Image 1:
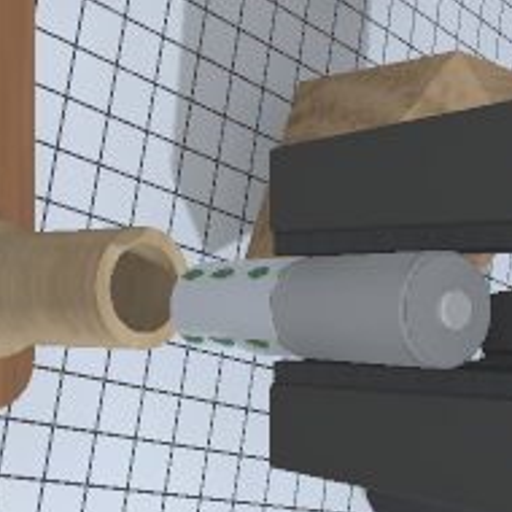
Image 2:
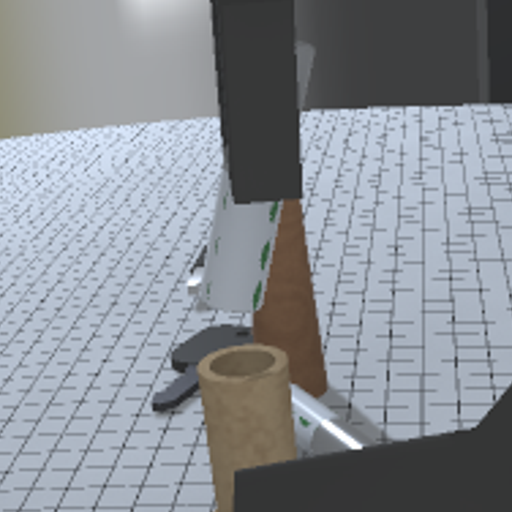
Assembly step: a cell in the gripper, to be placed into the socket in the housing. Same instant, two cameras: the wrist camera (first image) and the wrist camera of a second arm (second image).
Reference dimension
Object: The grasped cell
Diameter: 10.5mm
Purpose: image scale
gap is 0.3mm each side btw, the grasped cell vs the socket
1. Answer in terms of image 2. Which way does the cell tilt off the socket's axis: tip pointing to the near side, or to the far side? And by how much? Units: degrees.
0°

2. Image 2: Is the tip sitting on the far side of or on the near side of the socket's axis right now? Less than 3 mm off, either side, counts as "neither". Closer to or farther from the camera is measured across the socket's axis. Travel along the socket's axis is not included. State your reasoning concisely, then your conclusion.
Image 2: tip at (229,302), socket at (242,362)
Image 1: tip at (209,306), socket at (145,288)
Let g be the gap along the axis, d the offset away from image 2's camera, and s the offset to the right in image 2
s ≈ -0.9 mm
In image 2 it looks 10.2 mm out along the axis: 0.92 g + 0.4 d = 10.2
In image 1 it looks 2.2 mm across the axis (down is positive): 1.0 d - 0.03 s = 2.2
Solving: g = 10.1 mm, d = 2.2 mm
Answer: neither

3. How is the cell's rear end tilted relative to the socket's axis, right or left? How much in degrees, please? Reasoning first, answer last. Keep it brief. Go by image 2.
Tip at (229,302)
10 mm back along its center line: (240,245)
If it were straight, that would be at (223,245)
The difference has a component of 17.1 px right
At about 6.24 px/mm, that's 17.1 / 6.24 = 2.7 mm
Its rear end leans asin(2.7 / 10) = 16° that way, so its tip points left
Answer: 16° right

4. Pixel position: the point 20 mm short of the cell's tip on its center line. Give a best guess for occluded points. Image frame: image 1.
(301,307)

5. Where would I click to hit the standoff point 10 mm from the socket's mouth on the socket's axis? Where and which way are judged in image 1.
(202,287)

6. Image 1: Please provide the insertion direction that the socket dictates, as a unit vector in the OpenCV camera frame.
[-0.79, 0.00, 0.61]

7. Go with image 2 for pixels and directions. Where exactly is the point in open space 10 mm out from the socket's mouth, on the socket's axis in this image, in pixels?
(236,307)

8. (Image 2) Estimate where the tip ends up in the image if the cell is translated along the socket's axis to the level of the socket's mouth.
(236,358)

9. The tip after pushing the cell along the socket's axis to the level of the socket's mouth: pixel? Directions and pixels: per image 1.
(150,305)
